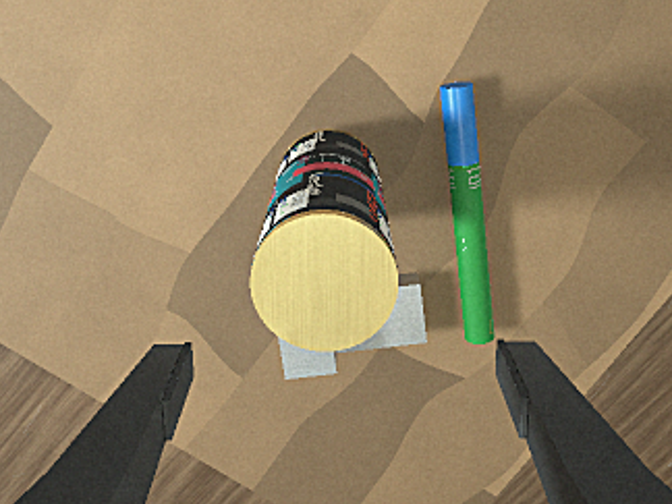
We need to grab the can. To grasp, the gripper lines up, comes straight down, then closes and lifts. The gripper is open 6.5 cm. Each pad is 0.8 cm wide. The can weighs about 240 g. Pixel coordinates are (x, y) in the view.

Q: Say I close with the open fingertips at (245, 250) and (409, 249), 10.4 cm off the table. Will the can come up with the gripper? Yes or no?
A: Yes
